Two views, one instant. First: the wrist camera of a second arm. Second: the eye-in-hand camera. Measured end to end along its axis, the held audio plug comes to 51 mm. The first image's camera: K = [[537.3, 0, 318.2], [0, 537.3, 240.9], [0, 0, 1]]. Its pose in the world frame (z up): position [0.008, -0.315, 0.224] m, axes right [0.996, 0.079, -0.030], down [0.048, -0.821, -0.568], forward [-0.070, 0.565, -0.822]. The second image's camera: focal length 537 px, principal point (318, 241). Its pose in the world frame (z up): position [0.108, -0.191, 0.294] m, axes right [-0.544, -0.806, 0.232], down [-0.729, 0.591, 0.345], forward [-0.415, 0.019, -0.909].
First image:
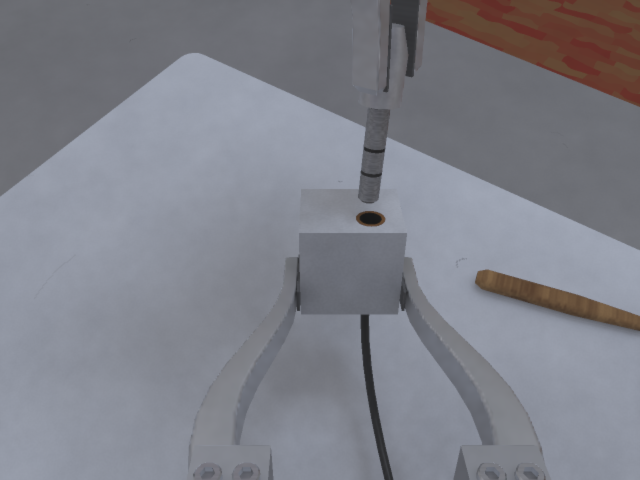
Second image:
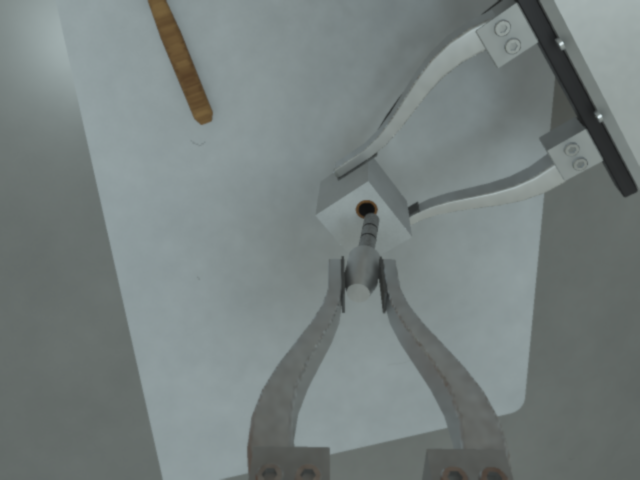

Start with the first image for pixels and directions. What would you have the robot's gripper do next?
Tilt the held audio plug's rear end 3 deg left and 5 deg closer to the camera, pivoting on its tip. Shift the held audio plug 1.2 mm right and 1.8 mm farther from the camera. Then guide it straight in.
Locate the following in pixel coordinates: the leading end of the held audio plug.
(367, 200)
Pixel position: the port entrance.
(370, 218)
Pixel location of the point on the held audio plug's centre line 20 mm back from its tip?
(375, 137)
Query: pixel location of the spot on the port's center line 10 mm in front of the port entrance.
(372, 191)
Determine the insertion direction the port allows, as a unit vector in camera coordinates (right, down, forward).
[0.00, 0.82, 0.57]
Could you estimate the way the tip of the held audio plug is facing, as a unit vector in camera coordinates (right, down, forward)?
[-0.06, 0.86, 0.50]
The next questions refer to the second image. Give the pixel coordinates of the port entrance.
(366, 209)
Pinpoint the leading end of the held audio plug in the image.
(371, 218)
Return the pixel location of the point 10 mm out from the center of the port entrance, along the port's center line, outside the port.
(366, 221)
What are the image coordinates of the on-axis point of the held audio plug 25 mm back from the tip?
(365, 251)
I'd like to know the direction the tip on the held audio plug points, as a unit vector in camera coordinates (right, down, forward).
[0.17, -0.52, 0.83]
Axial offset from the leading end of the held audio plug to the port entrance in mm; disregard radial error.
7.7 mm
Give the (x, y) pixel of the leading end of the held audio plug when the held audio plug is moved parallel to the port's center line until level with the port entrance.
(371, 209)
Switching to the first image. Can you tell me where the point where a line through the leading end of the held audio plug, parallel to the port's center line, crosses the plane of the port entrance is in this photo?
(366, 221)
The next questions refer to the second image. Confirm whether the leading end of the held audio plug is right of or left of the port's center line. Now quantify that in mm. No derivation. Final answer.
2.1 mm right
